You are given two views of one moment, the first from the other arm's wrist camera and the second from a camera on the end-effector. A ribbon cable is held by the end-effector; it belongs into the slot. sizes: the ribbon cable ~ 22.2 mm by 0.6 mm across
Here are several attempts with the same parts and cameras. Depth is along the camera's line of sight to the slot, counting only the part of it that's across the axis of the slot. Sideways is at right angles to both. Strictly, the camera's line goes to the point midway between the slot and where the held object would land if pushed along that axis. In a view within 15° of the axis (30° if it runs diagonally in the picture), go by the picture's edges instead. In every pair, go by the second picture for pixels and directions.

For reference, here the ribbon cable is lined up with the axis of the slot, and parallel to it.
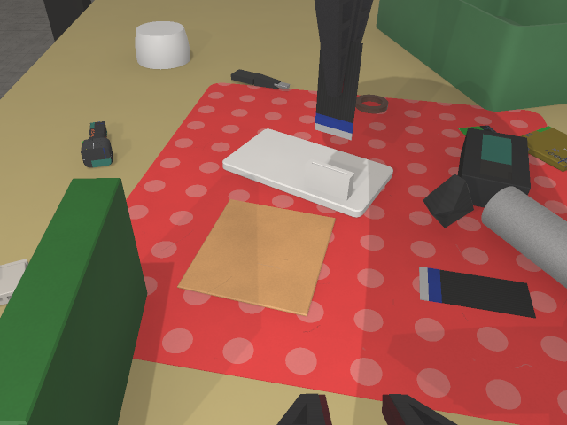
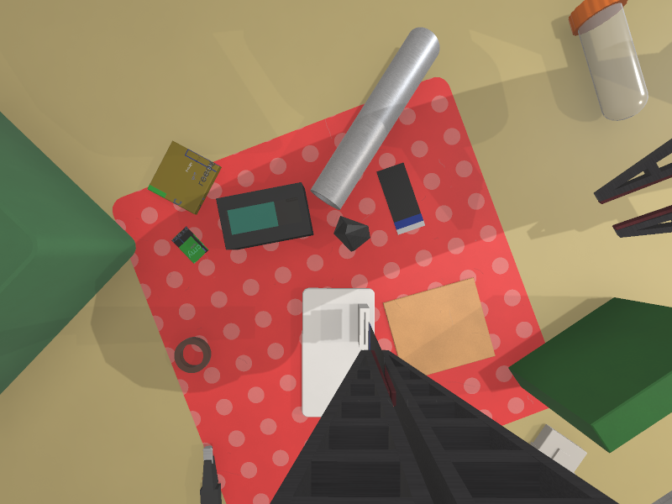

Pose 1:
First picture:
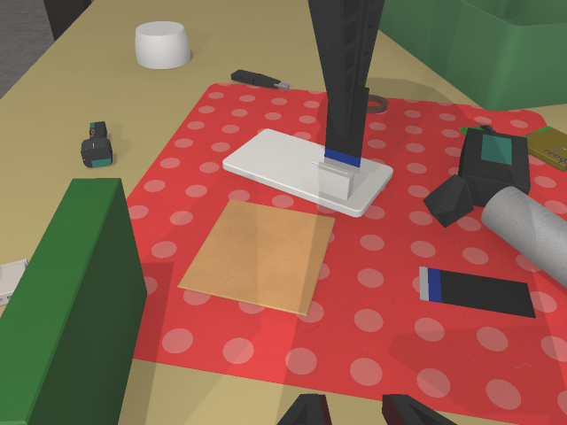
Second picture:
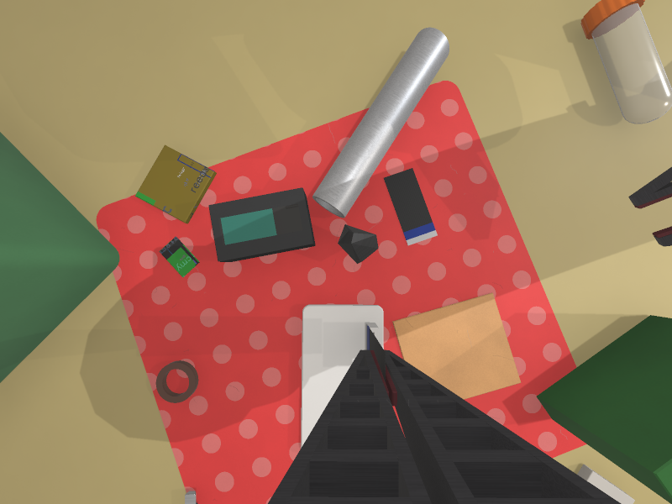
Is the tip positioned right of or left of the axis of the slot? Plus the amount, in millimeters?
1.5 mm left
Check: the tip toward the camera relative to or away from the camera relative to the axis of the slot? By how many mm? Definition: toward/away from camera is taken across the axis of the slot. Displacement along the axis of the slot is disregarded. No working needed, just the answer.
6.6 mm toward
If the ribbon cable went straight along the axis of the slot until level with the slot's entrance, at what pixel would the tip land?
(366, 342)
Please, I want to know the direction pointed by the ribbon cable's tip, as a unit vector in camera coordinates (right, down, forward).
[-0.03, 0.05, 1.00]

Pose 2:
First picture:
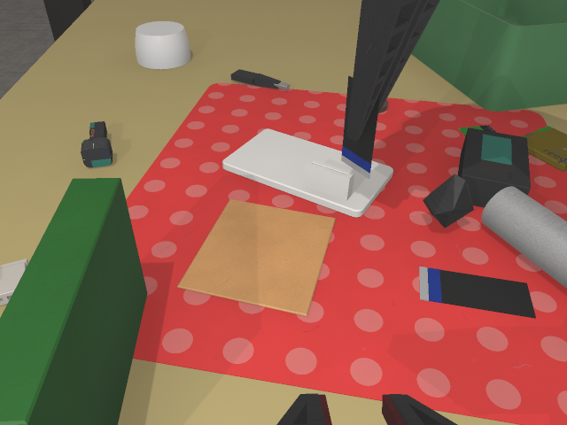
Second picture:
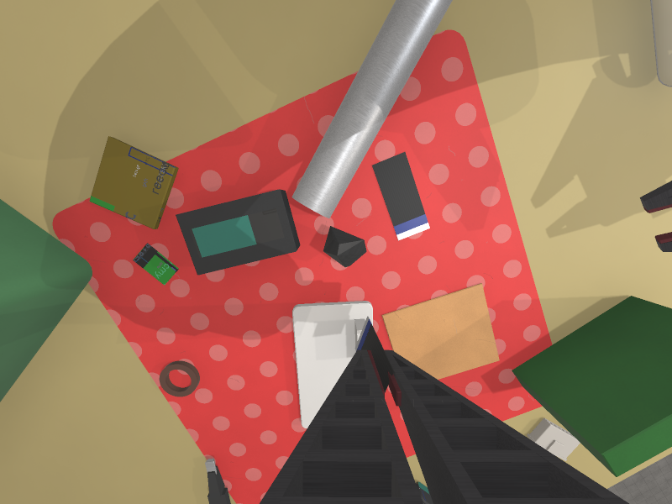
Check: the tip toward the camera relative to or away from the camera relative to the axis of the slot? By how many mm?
14.9 mm toward
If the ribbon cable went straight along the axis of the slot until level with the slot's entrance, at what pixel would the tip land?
(360, 329)
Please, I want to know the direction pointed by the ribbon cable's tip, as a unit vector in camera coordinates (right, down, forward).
[-0.09, -0.19, 0.98]

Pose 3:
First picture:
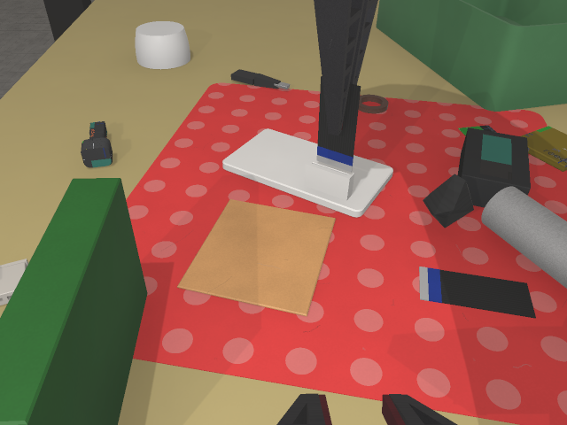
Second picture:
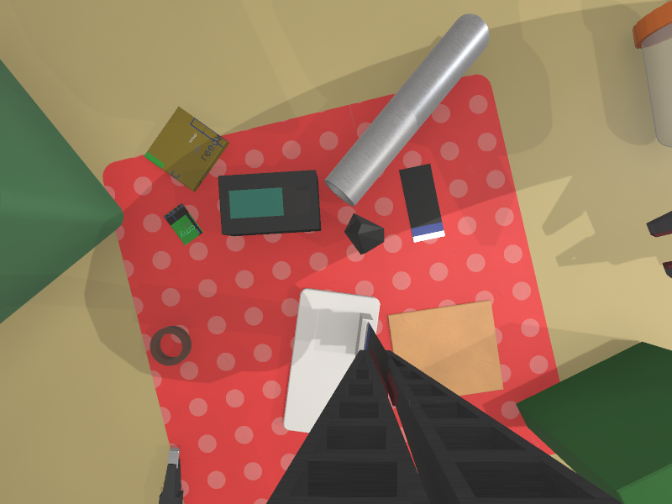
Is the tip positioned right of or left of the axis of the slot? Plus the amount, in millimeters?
0.7 mm right
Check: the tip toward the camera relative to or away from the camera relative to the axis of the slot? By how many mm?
2.3 mm toward
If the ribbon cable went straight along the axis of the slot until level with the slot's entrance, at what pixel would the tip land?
(365, 338)
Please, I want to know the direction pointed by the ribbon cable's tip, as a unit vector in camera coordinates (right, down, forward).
[-0.05, -0.02, 1.00]

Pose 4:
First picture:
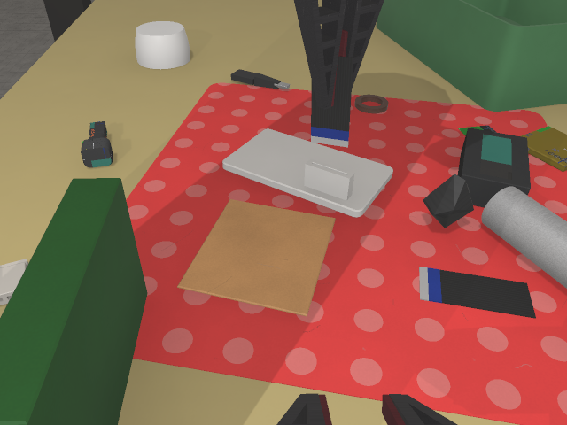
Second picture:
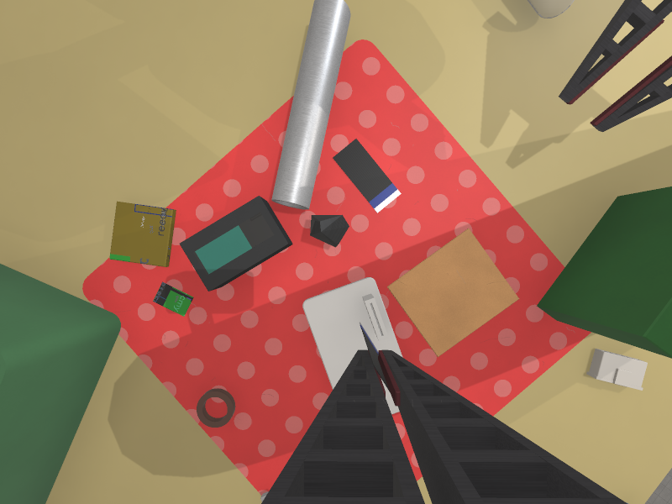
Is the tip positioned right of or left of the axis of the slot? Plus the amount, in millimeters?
9.2 mm left
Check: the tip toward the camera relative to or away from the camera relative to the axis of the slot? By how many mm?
4.7 mm away
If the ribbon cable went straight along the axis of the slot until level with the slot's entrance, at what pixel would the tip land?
(366, 332)
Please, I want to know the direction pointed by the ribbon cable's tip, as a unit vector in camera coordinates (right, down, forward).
[-0.02, -0.07, 1.00]
